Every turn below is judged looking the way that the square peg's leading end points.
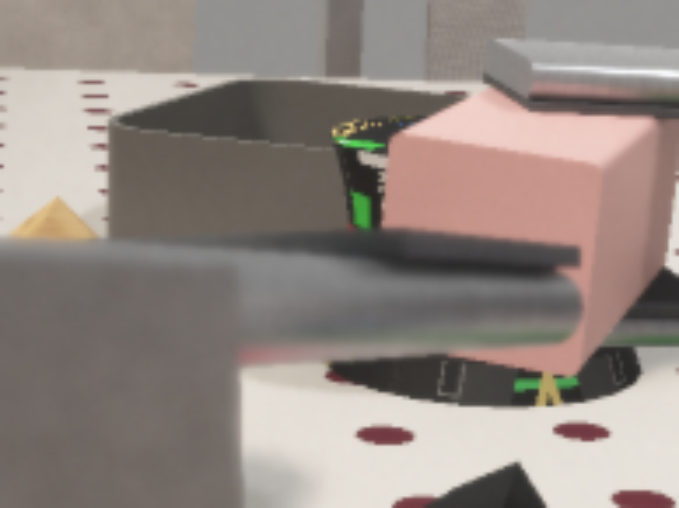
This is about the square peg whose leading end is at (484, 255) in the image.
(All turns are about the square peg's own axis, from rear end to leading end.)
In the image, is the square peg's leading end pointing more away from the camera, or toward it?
toward
